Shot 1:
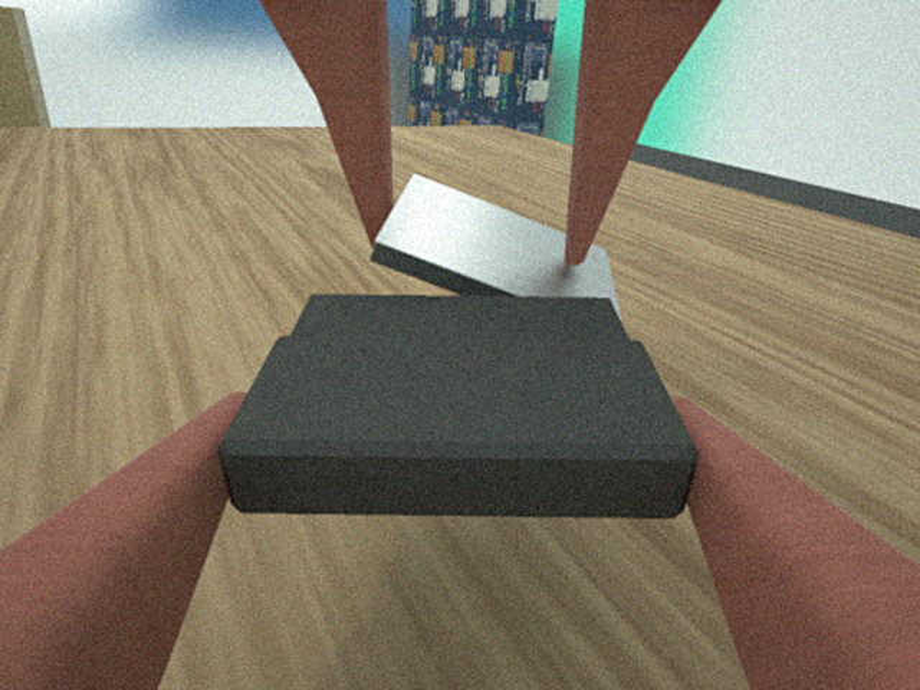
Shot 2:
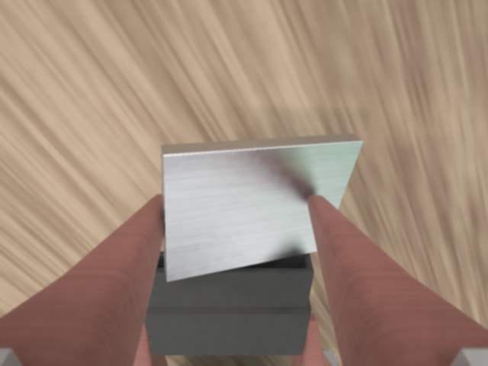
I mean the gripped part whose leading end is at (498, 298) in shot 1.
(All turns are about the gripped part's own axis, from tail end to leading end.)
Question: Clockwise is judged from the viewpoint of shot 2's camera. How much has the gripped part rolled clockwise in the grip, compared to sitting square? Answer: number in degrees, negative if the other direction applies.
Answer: -19
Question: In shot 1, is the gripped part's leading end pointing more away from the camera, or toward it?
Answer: Toward
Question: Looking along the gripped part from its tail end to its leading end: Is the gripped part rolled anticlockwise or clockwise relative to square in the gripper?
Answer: Anticlockwise
